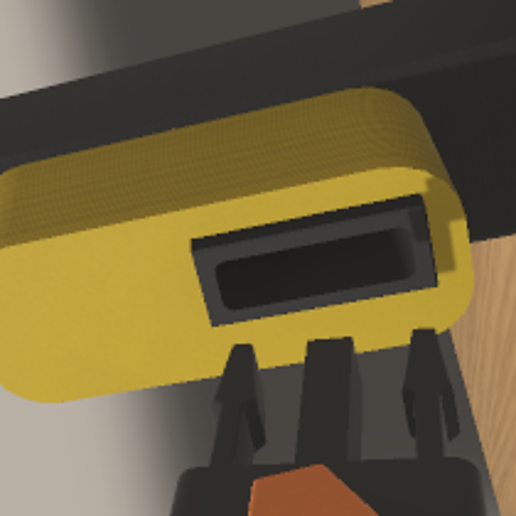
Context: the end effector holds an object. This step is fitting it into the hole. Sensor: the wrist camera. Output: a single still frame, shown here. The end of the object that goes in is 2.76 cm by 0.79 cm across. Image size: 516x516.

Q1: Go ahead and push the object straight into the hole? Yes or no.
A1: No. Tilt the object's rear end 9° to the right and 4° further from the camera, pivoting on its tip. Shift the object 6.3 mm further from the camera. Then guide it straight in.

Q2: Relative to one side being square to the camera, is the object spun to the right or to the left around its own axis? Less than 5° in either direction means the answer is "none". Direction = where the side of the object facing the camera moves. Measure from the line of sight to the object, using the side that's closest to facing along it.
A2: Left
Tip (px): x=335, y=362
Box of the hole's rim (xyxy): [212, 225, 418, 312]
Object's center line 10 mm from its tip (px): x=332, y=408
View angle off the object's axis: 34°
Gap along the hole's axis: 31.3 mm
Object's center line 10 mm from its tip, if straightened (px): x=346, y=412
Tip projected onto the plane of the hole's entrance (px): x=306, y=236
